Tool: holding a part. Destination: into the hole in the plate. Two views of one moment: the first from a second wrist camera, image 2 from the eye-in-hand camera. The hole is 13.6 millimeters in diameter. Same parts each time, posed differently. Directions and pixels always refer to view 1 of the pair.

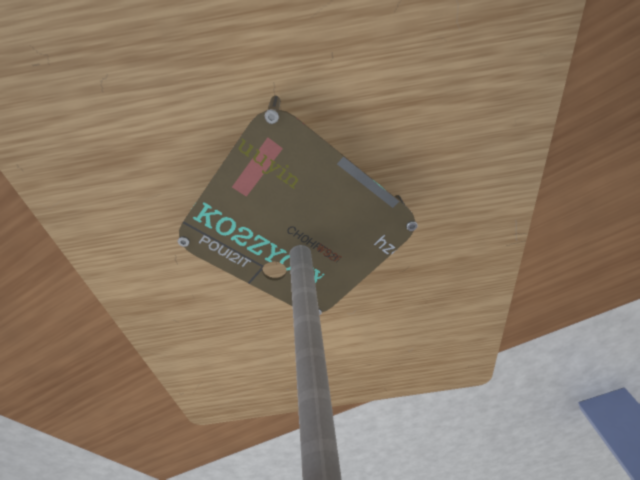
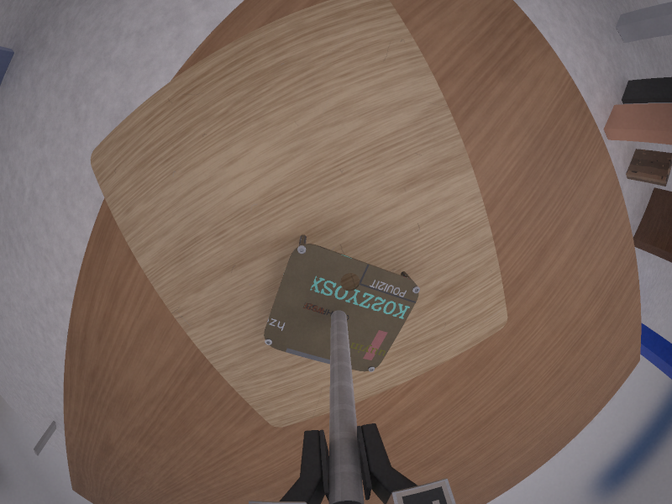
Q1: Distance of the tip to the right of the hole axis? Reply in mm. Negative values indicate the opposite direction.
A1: 13.2
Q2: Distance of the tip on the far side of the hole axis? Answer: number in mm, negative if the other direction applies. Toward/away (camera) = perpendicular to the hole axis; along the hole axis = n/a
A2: -19.8
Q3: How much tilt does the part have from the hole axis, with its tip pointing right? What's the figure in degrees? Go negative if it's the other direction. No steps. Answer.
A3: -3
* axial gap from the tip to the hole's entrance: 9.2 mm

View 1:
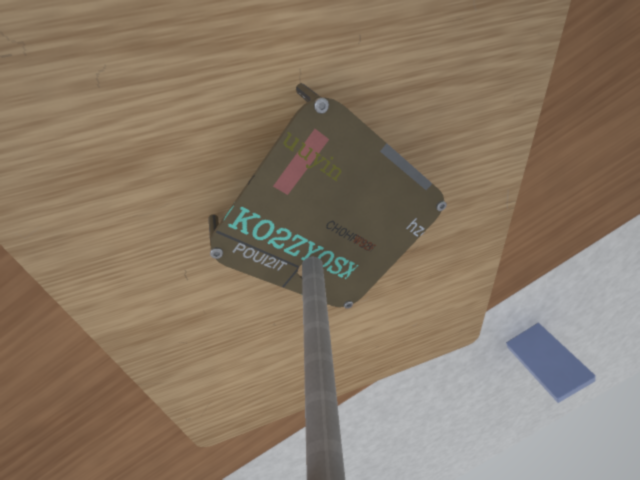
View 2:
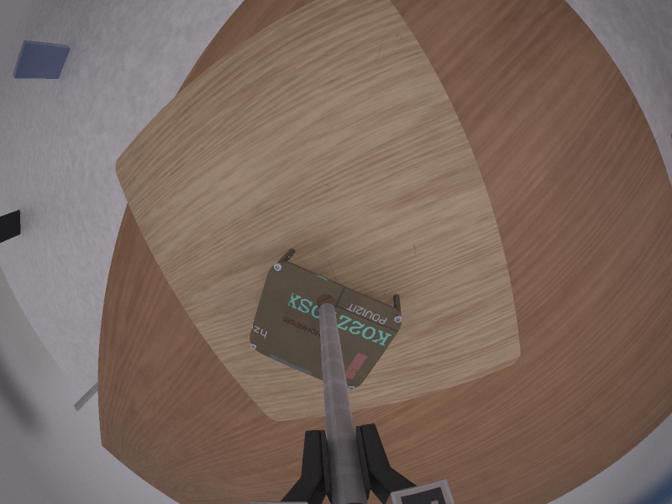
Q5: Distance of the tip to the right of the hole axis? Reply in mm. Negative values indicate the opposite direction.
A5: 2.2
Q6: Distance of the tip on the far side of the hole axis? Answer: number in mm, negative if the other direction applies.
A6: -4.2
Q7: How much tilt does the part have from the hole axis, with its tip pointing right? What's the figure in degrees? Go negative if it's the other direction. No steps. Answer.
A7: 13
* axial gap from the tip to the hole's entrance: 1.5 mm

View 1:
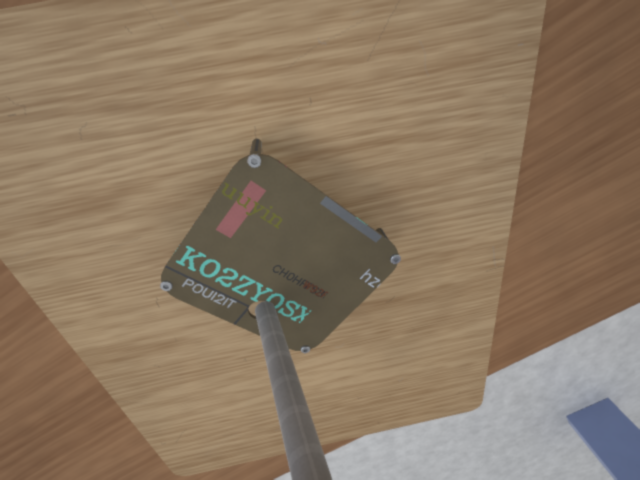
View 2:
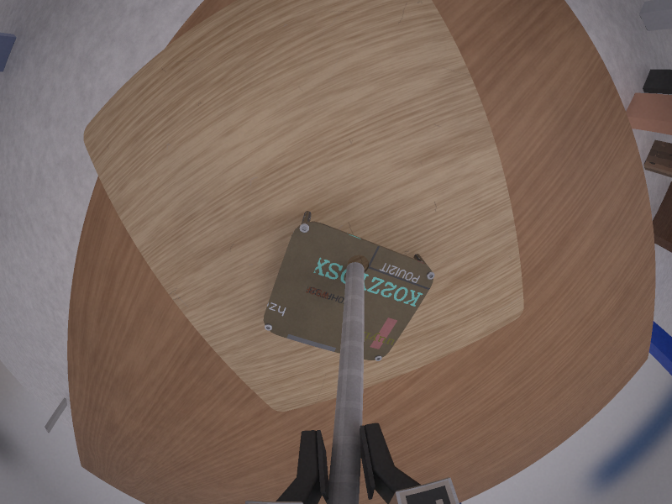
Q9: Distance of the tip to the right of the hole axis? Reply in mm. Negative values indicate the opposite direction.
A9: 2.2
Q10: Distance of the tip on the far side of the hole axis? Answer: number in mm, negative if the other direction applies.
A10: -1.7
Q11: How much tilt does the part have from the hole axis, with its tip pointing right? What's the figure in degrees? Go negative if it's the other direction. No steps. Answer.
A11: -8
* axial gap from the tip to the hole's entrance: 1.5 mm

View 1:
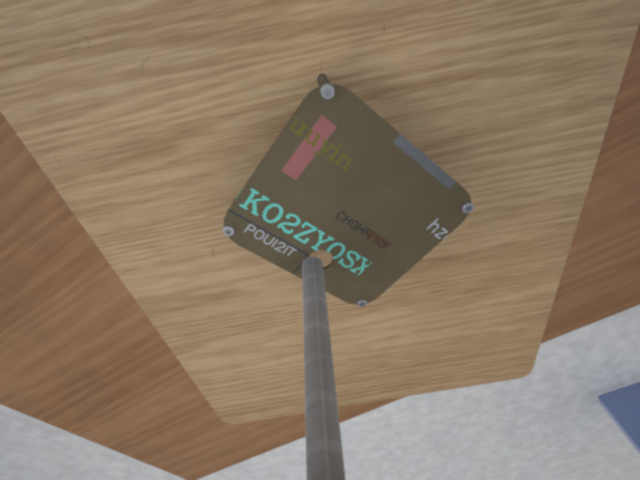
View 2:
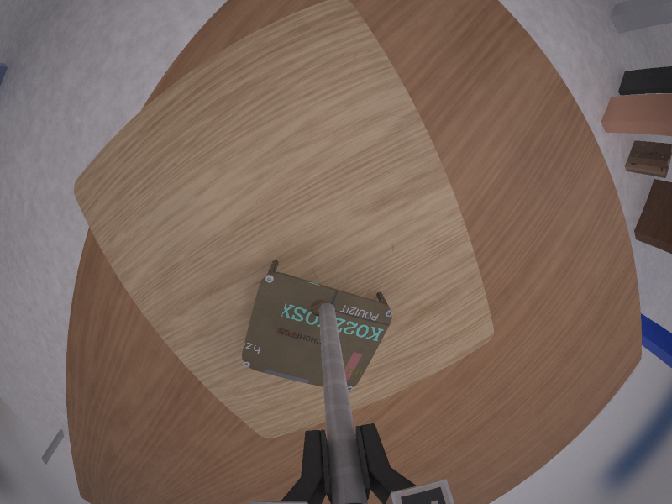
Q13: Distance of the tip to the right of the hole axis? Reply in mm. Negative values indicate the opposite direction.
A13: -4.5
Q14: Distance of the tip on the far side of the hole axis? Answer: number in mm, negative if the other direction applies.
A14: -0.9
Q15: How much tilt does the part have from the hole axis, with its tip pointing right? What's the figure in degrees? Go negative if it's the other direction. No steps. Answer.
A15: 0
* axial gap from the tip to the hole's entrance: 4.4 mm
